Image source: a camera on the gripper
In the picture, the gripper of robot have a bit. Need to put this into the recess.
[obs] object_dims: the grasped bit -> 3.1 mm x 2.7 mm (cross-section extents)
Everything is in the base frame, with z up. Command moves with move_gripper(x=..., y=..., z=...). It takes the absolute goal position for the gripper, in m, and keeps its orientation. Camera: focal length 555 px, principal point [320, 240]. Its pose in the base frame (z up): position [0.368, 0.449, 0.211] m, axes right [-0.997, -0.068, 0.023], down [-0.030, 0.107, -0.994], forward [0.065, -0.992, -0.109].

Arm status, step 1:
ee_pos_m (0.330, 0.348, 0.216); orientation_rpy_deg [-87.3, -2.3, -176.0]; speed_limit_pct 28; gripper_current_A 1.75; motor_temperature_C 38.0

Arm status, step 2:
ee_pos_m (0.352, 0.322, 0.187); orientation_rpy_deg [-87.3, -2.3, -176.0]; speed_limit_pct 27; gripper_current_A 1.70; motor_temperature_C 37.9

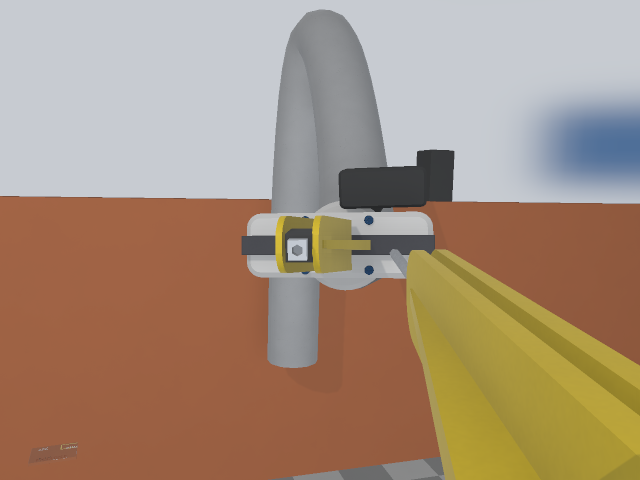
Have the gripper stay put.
move_gripper(x=0.352, y=0.322, z=0.187)

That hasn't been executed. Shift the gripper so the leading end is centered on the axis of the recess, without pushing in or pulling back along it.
move_gripper(x=0.383, y=0.322, z=0.187)

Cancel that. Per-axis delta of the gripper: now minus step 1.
(0.022, -0.026, -0.029)
